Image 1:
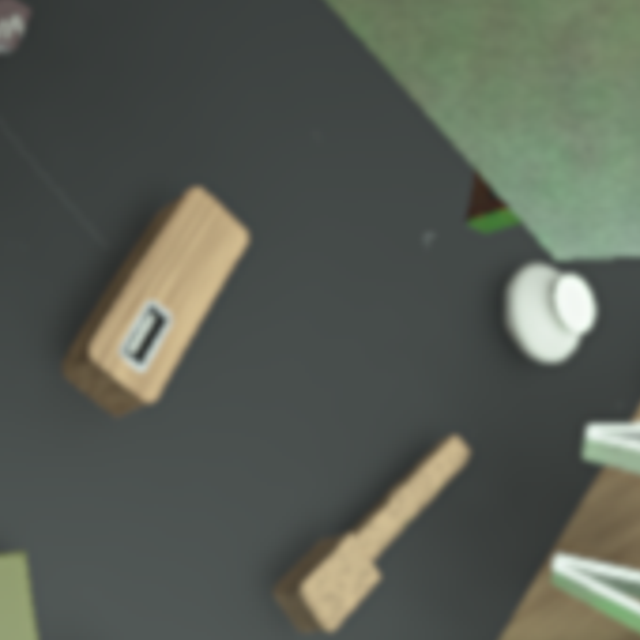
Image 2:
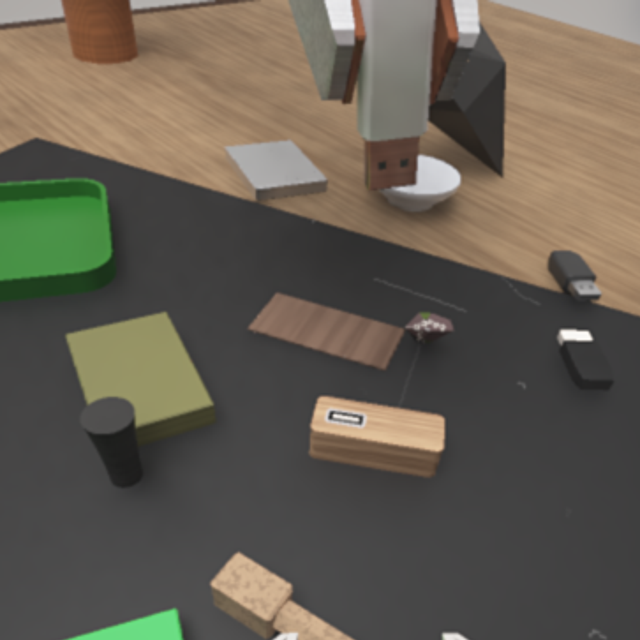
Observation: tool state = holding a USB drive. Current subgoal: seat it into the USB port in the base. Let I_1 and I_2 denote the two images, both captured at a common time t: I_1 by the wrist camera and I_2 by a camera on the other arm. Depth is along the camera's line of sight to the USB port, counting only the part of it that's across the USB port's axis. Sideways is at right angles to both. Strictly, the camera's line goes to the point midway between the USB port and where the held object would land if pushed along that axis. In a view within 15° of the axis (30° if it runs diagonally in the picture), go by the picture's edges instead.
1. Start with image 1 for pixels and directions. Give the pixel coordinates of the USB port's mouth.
[146, 335]

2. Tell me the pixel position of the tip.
[481, 192]

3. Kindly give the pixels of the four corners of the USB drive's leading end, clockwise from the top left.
[478, 151], [499, 163], [485, 234], [463, 222]

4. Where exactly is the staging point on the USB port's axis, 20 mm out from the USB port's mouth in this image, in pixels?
[193, 308]

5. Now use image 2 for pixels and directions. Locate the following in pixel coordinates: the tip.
[390, 184]

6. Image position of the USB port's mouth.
[345, 417]

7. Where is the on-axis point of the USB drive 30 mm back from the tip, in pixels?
[394, 39]

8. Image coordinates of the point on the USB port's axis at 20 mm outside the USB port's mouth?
[350, 376]

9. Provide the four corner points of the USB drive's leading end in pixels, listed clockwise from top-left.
[363, 183], [411, 177], [416, 185], [368, 191]

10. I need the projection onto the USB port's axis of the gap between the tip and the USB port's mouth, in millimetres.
90 mm

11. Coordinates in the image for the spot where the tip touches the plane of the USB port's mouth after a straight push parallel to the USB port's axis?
[356, 433]

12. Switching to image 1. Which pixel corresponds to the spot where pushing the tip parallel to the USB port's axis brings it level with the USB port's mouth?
[179, 336]

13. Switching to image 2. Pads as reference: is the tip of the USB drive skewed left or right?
right

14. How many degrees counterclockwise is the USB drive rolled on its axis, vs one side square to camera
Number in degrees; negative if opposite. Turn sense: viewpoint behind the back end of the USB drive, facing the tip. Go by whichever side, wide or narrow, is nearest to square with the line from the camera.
16

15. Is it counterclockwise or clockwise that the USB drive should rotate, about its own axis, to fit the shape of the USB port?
clockwise

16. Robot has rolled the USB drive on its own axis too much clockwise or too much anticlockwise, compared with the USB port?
anticlockwise

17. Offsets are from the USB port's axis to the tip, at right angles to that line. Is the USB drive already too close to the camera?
Yes

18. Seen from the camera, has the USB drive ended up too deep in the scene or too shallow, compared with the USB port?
Too shallow

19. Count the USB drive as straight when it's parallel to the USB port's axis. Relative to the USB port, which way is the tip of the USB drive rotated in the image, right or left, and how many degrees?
Right, 6 degrees
